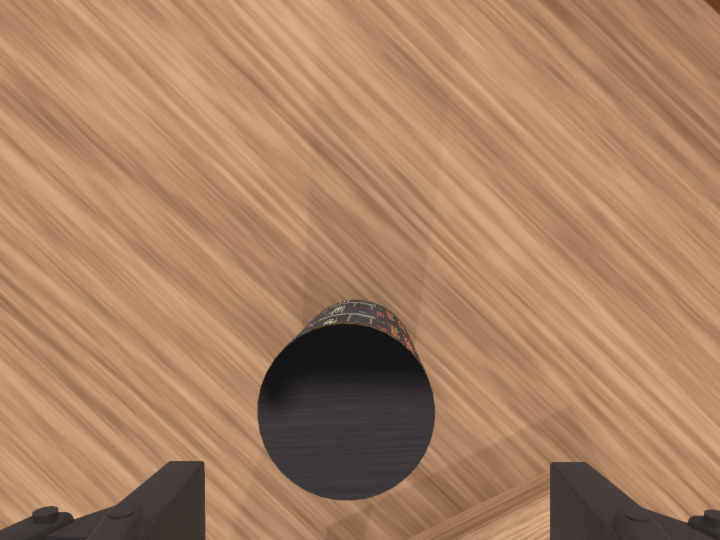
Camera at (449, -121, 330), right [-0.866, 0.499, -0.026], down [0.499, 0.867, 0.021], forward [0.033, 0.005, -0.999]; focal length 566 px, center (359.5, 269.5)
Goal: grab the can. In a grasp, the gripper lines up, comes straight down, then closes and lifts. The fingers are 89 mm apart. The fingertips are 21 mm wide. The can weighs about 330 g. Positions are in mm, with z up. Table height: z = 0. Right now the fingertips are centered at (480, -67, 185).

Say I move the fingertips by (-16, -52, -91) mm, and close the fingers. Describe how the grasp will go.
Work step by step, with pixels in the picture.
Open fingertips: (242, 282) and (454, 281)
Their height above the table: 94 mm
Way in: clear.
Between the pads: nothing. They close 3 mm to the side of it.
Answer: The fingers miss it, and close on air.
